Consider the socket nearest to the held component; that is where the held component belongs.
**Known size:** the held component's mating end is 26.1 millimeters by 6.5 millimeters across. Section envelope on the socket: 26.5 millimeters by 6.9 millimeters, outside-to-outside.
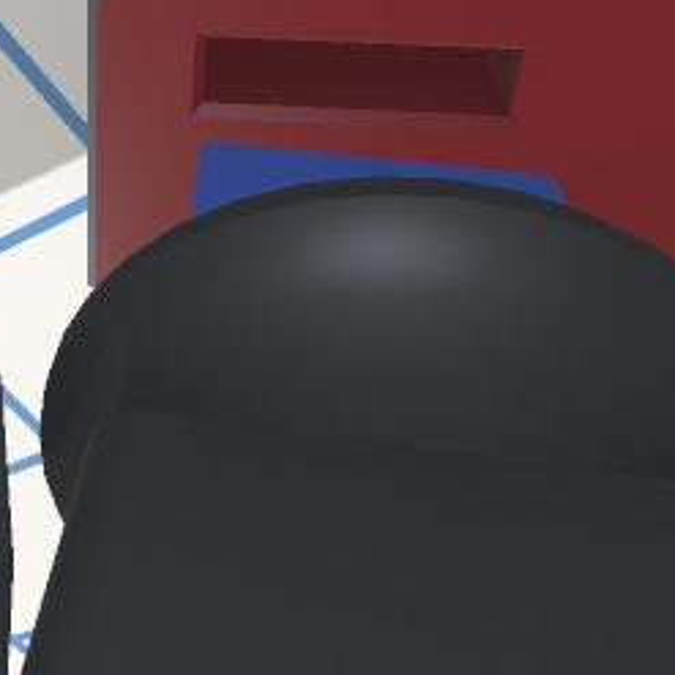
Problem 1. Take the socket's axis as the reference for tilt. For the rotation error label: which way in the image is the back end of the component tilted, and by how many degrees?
Left, 4°
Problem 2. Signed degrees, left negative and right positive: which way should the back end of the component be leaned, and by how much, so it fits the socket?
+4°
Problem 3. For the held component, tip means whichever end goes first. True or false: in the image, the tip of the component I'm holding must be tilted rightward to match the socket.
False
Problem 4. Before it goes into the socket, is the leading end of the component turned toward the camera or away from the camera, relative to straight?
away
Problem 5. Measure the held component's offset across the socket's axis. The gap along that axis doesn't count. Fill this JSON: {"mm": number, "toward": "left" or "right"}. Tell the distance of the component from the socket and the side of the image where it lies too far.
{"mm": 1, "toward": "left"}
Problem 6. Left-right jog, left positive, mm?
-1 mm
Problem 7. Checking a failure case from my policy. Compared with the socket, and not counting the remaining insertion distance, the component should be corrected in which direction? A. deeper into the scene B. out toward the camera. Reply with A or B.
B
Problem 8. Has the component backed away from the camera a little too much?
Yes
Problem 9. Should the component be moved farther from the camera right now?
No
